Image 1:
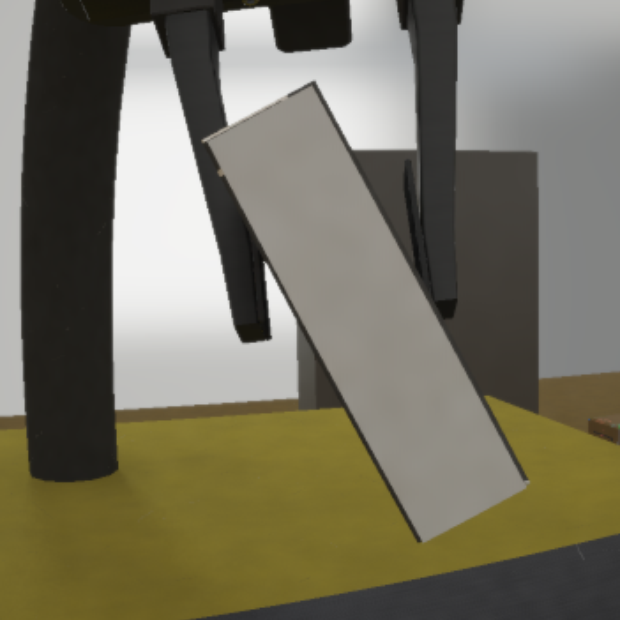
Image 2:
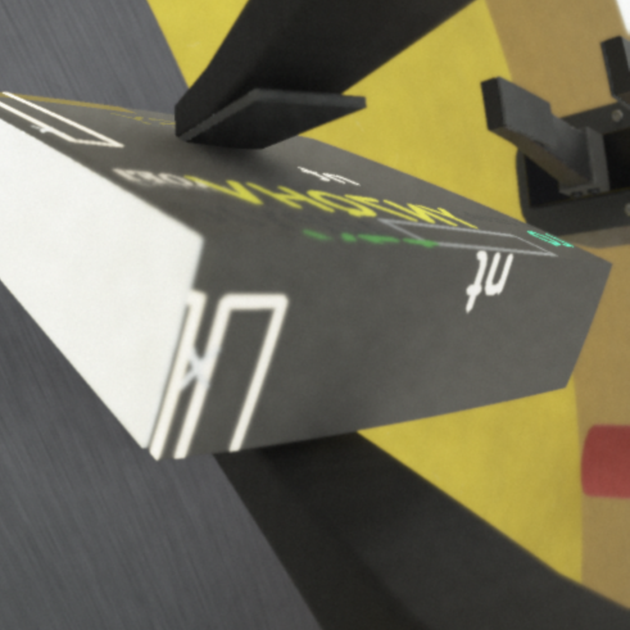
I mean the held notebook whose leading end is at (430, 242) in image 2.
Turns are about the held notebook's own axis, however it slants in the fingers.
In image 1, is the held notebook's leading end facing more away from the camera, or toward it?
toward
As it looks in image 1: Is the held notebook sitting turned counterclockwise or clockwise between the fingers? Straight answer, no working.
counterclockwise
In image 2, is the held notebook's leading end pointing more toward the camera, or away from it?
away
